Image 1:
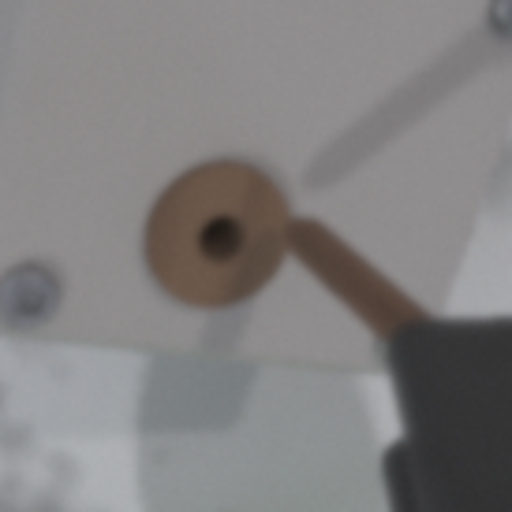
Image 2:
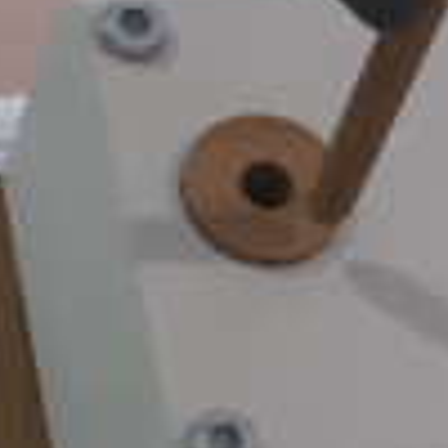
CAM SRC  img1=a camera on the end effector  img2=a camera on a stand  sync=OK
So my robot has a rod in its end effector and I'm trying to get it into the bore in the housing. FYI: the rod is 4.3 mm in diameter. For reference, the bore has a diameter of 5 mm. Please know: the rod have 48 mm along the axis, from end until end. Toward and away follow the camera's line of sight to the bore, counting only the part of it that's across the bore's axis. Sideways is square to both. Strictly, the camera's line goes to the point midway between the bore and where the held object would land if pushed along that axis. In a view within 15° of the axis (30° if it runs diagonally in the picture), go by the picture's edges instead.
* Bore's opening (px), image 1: (221, 239)
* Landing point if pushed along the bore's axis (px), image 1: (280, 215)
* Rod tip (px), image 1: (296, 229)
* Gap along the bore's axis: 4 mm
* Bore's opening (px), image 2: (266, 185)
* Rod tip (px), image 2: (325, 213)
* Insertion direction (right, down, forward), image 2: [-0.31, 0.54, 0.78]
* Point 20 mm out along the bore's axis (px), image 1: (302, 323)
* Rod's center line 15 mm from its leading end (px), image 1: (364, 290)

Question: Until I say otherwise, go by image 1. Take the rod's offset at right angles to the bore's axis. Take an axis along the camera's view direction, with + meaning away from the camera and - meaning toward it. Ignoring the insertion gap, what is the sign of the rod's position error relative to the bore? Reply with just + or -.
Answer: +

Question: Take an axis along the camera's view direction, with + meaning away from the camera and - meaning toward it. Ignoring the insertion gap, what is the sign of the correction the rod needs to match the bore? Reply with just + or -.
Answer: -
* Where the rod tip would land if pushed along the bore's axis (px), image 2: (314, 235)

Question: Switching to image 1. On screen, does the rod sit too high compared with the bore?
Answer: Yes
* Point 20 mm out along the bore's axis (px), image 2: (317, 65)
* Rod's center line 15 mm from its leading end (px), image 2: (365, 124)
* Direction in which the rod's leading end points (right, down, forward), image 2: [-0.31, 0.54, 0.78]
